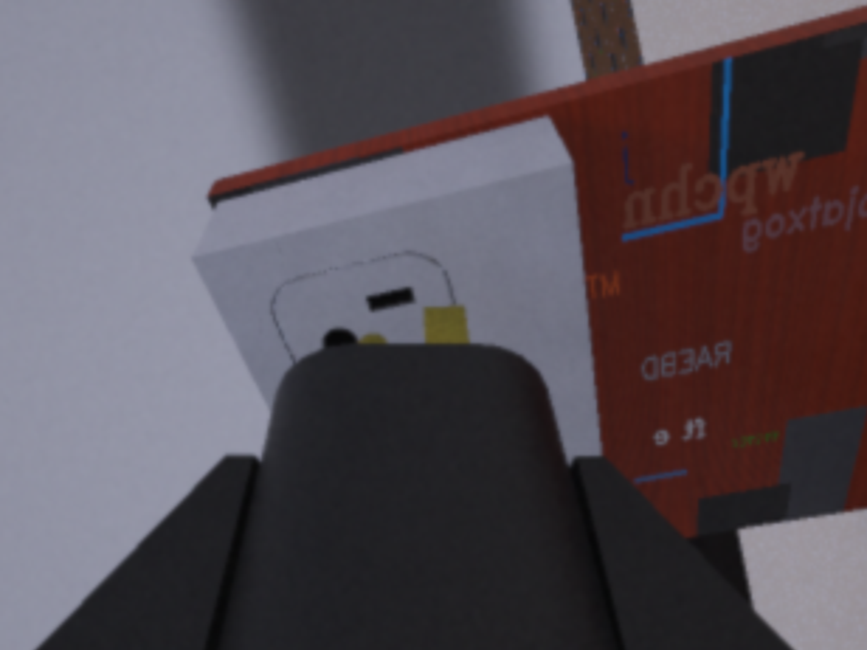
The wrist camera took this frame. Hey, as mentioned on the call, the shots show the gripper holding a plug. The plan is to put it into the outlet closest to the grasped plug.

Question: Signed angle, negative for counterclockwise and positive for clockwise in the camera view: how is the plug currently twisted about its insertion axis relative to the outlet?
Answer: 14°

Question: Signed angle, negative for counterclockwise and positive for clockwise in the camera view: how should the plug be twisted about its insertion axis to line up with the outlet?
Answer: -14°

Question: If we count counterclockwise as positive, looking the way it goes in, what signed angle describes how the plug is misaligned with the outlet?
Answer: -14°

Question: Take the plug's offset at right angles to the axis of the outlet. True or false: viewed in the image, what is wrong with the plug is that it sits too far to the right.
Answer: True

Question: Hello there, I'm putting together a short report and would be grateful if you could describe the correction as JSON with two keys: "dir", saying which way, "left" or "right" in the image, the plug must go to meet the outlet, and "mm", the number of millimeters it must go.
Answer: {"dir": "left", "mm": 6.4}

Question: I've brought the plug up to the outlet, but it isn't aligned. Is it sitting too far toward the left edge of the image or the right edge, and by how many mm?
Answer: The right edge, 6.4 mm

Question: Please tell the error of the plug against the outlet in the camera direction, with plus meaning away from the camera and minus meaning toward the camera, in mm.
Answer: -5.9 mm

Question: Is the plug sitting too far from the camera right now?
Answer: No

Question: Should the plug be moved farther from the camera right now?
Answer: Yes
